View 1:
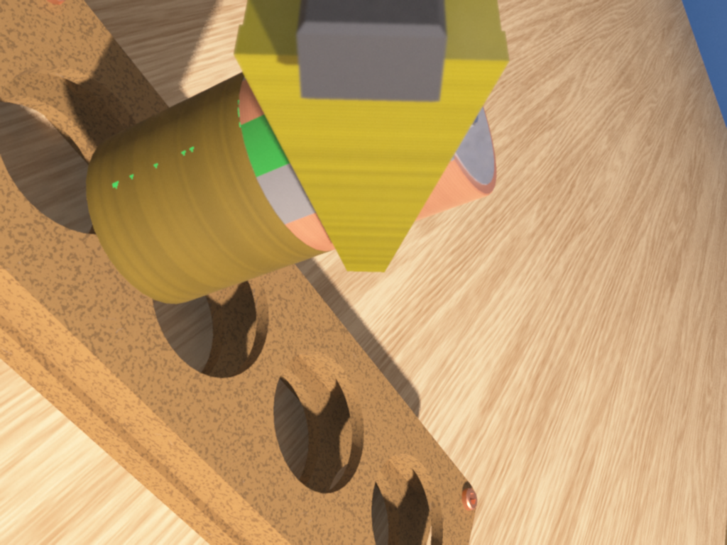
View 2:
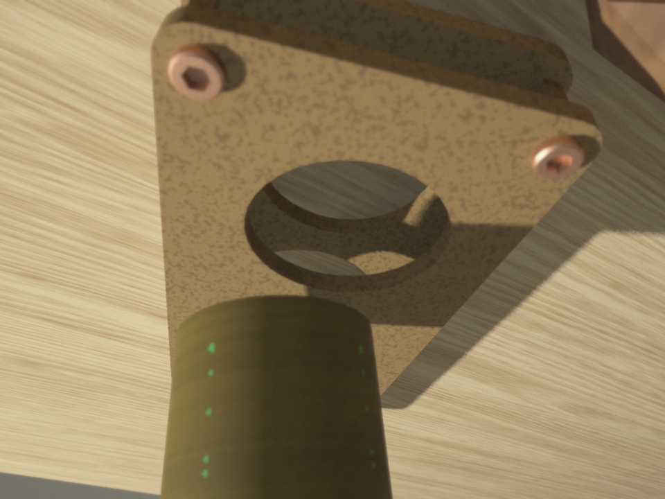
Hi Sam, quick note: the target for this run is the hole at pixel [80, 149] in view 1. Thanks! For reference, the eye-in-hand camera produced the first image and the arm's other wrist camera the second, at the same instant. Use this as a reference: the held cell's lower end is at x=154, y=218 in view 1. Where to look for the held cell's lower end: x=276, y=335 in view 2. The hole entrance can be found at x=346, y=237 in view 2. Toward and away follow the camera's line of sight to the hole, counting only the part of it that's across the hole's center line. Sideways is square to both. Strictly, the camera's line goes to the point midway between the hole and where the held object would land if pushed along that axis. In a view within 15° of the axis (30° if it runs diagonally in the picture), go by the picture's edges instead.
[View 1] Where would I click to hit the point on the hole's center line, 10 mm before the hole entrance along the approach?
x=112, y=131
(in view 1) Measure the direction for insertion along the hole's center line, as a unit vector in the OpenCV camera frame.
[-0.80, 0.25, 0.55]
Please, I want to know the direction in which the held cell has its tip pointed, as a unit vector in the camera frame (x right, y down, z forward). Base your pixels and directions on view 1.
[-0.86, 0.29, 0.41]
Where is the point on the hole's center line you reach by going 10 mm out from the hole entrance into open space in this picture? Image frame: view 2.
x=345, y=288
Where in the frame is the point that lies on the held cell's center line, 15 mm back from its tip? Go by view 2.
x=277, y=425
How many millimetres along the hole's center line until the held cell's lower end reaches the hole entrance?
12 mm
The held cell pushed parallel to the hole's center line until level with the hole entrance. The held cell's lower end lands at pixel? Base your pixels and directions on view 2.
x=283, y=279
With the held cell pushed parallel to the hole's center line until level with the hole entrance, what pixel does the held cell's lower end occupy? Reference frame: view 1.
x=114, y=236
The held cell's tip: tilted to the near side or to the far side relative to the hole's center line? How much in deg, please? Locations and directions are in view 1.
8.7° to the near side
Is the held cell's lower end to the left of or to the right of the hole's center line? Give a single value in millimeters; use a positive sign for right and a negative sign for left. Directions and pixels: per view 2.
-10
